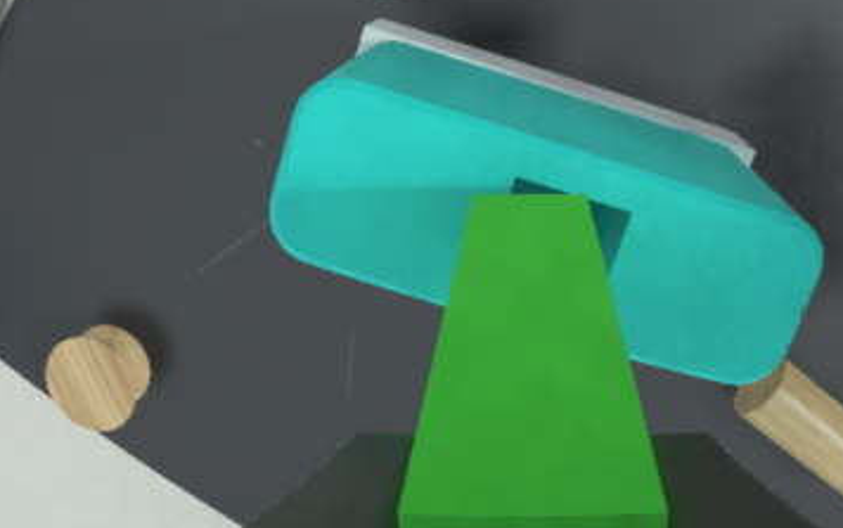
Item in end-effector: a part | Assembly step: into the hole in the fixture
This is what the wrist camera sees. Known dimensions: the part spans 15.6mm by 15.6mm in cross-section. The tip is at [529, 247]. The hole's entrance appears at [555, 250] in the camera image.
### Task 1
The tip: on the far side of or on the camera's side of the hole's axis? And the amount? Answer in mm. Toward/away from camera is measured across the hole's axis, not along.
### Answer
Camera's side, 3 mm

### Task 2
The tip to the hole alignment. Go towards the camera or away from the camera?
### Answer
Away

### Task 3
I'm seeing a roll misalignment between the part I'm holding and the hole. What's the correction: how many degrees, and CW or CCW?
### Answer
18.1° CW

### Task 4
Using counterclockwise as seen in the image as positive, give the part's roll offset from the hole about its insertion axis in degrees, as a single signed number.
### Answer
18.1

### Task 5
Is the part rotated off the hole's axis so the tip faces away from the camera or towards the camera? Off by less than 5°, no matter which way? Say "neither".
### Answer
neither

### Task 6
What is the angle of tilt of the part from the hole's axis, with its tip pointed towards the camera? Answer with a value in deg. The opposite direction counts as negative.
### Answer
-1.3

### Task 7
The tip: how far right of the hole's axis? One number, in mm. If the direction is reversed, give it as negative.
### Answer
-4
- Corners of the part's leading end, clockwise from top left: [472, 193], [586, 193], [584, 299], [474, 299]
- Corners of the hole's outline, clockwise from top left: [515, 176], [632, 212], [592, 319], [478, 286]
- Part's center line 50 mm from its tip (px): [531, 423]
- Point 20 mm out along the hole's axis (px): [561, 303]
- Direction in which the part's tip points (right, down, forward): [-0.01, -0.16, 0.99]
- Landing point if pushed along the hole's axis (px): [528, 236]
